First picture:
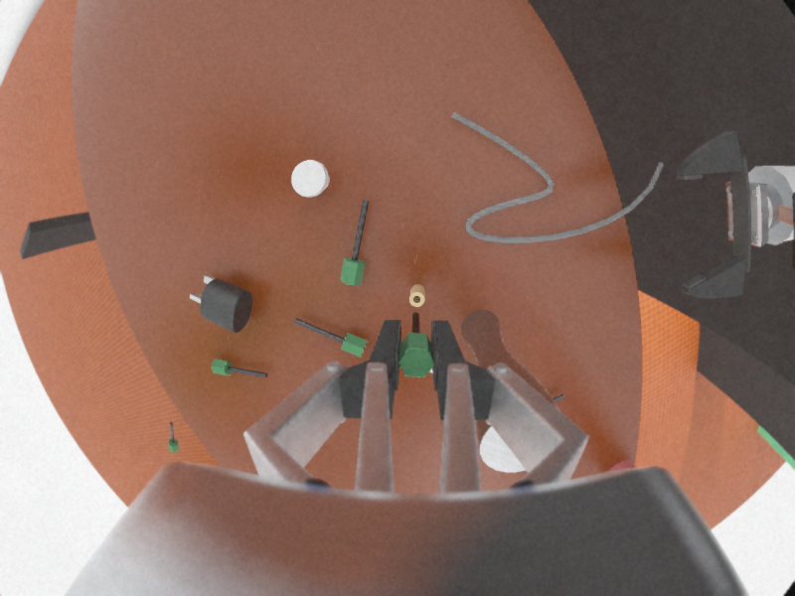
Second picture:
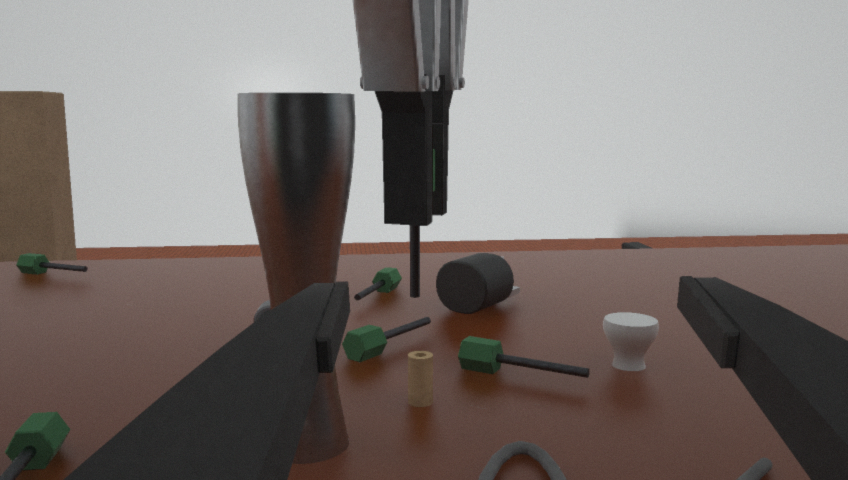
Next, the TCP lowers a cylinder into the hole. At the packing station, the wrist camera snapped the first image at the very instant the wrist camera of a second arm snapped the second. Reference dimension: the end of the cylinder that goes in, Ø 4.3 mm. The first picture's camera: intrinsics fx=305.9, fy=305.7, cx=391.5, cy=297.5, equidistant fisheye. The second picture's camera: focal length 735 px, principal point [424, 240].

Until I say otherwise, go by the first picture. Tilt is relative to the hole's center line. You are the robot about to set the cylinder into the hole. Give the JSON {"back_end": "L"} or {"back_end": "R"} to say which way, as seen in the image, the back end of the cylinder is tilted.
{"back_end": "R"}
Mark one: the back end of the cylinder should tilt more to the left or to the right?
left
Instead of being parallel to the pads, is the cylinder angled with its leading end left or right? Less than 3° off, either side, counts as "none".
none
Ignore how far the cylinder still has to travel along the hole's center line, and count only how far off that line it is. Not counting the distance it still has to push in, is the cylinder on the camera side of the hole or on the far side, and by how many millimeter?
On the far side, 2.4 mm.
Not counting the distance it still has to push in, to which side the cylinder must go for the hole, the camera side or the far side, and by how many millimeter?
To the camera side, 2.4 mm.
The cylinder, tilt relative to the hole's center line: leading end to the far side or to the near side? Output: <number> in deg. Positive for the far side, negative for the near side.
1
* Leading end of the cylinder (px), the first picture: [415, 315]
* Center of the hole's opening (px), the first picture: [416, 299]
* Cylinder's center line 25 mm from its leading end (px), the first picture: [416, 331]
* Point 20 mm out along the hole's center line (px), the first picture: [416, 309]
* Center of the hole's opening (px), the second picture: [420, 354]
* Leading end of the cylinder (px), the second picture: [414, 296]
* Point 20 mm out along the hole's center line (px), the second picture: [420, 308]
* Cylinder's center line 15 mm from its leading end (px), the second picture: [414, 261]
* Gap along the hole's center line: 25.1 mm
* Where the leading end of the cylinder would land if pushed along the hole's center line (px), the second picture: [414, 354]
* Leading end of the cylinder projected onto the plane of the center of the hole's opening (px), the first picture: [416, 302]
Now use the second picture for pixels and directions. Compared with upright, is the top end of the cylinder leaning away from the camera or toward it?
toward
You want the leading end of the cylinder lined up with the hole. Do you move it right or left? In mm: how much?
2.3 mm right
